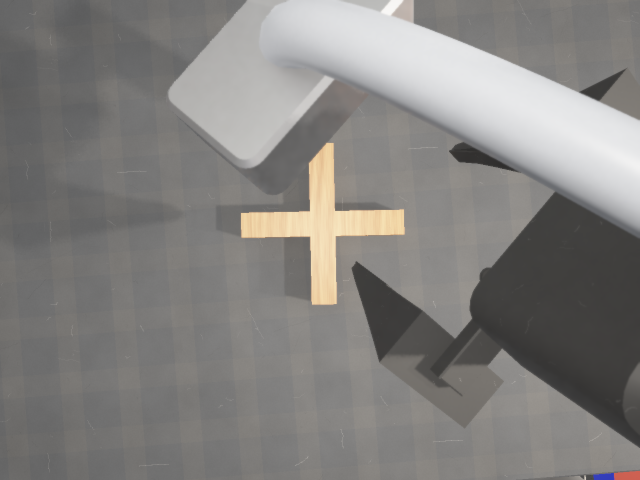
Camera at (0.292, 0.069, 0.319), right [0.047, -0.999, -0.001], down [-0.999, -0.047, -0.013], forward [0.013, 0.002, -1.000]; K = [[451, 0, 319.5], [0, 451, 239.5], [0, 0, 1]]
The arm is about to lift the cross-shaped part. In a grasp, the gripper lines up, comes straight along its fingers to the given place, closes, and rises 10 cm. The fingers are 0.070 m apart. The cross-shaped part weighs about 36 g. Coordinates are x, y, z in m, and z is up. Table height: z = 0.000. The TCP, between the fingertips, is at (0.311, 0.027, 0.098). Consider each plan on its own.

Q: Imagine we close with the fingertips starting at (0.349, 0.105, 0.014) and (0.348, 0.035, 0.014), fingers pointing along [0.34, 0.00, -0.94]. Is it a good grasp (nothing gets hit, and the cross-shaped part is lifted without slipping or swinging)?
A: Yes

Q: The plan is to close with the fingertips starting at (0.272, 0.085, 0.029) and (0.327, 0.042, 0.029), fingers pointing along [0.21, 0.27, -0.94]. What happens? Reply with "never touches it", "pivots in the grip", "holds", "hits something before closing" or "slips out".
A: never touches it

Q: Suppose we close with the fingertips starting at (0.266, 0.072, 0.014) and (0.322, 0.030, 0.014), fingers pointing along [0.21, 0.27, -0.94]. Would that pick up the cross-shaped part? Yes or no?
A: No

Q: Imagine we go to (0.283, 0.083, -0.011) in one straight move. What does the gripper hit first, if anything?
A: The cross-shaped part

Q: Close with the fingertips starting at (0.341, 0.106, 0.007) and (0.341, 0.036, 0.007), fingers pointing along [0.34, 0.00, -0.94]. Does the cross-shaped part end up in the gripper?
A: Yes

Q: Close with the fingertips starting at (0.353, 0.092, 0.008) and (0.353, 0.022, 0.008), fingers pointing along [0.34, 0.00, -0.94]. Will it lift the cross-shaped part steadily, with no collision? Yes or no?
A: Yes
